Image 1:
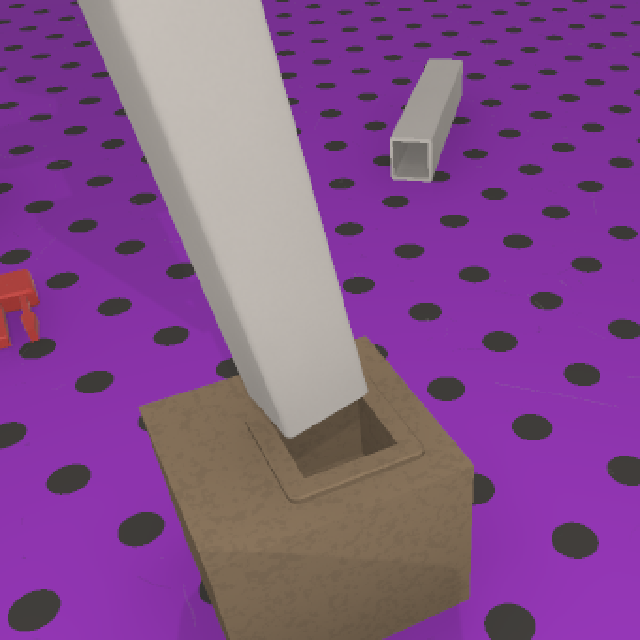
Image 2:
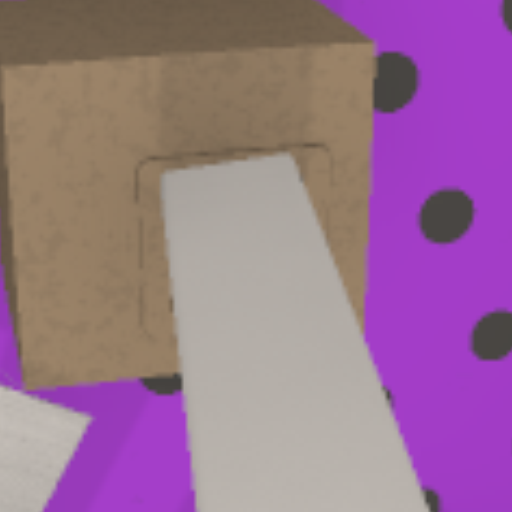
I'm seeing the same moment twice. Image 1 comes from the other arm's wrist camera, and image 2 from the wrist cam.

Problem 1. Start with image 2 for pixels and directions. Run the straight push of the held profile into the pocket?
Not yet. Tilt the held profile's tail end 8° right, pivoting on its tip. Roll it 7° clockwise, as seen from its tail end. Shift the held profile 0.2 cm right and 0.7 cm down in the image. Then push it straight in.
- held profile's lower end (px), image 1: [306, 391]
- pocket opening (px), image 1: [332, 431]
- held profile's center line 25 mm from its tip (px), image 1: [273, 295]
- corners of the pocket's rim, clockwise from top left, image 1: [268, 418], [356, 389], [397, 444], [304, 478]
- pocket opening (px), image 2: [237, 245]
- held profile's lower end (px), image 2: [234, 225]
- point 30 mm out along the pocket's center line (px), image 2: [290, 331]
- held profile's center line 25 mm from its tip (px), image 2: [252, 298]
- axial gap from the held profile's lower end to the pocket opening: 0.7 cm
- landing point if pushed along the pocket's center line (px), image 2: [223, 207]
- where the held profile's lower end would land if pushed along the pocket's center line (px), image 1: [310, 416]
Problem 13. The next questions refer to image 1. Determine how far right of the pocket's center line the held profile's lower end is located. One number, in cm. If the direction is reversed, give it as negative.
-0.4
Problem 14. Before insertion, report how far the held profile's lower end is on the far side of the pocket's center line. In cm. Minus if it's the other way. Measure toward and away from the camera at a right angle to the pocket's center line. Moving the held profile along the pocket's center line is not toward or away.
0.6
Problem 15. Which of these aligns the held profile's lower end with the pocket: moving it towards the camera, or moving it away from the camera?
towards
